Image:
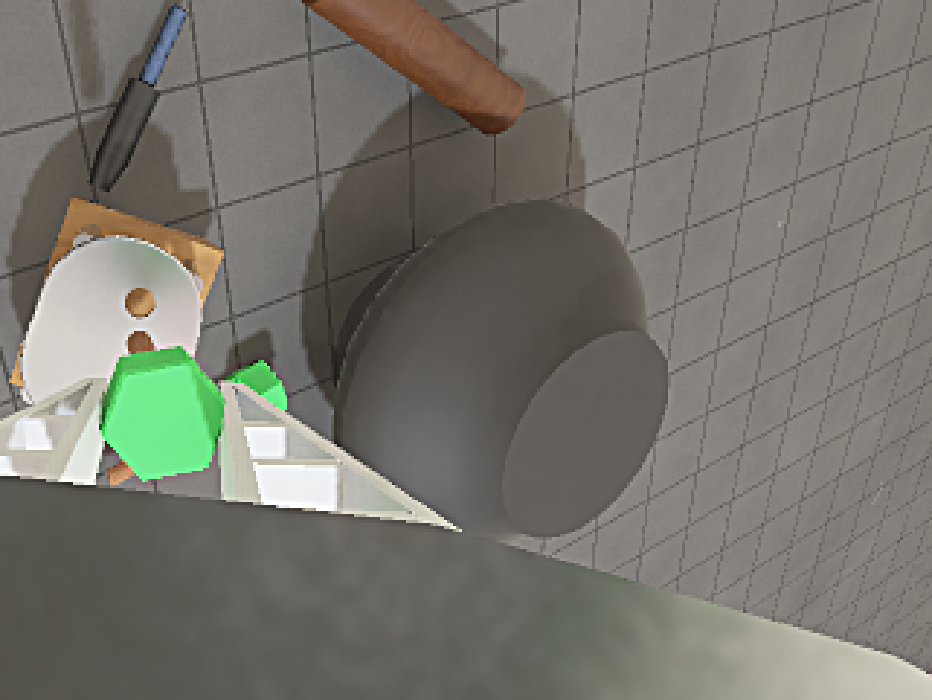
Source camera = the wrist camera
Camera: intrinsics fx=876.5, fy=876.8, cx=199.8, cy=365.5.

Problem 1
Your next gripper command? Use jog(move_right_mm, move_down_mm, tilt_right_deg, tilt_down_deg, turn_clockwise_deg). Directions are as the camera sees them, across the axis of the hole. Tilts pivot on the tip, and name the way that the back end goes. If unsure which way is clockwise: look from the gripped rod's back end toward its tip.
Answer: jog(0.1, -3.1, -4, 2, 0)

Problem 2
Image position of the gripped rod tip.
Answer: (139, 342)

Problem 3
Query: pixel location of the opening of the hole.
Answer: (140, 302)

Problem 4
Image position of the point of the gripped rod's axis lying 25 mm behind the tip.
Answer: (149, 374)

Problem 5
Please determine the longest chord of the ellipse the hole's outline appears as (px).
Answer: 30 px

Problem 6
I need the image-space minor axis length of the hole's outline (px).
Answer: 30 px

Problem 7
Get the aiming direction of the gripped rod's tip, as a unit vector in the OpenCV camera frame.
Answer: [-0.13, -0.22, 0.97]

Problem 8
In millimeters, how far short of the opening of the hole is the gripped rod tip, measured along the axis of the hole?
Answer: Unclear when looking along the axis: roughly 10 to 29 mm. A side view would help.

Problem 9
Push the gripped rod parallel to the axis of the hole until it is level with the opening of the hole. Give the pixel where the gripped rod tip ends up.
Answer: (139, 317)

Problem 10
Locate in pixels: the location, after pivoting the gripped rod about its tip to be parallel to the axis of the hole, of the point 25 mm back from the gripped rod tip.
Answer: (138, 379)
